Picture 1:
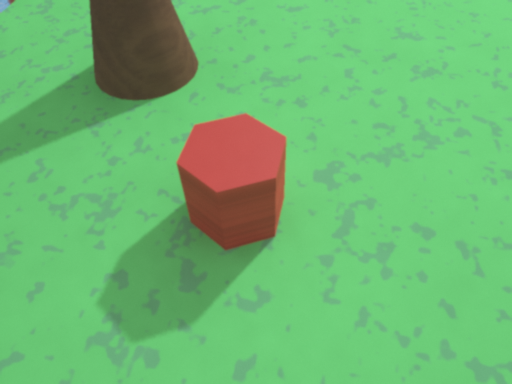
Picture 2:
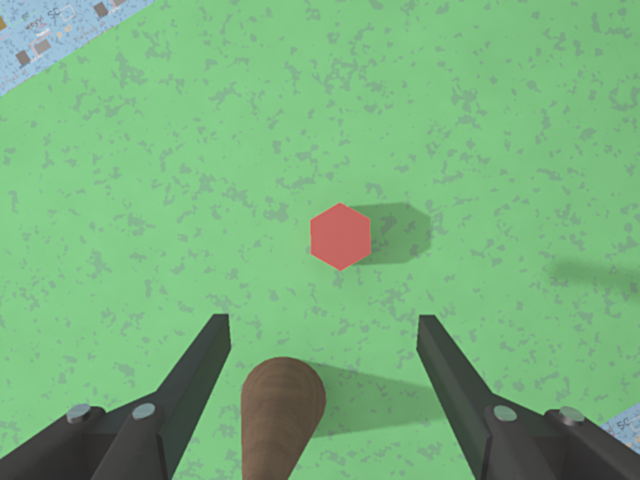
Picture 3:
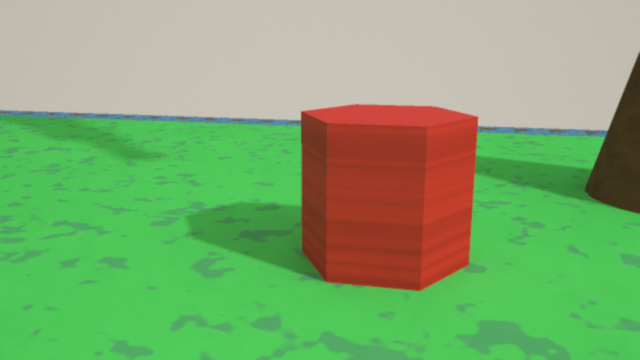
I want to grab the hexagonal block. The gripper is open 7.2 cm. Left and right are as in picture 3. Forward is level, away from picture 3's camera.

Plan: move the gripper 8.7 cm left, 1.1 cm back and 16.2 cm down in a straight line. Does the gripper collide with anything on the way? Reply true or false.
true
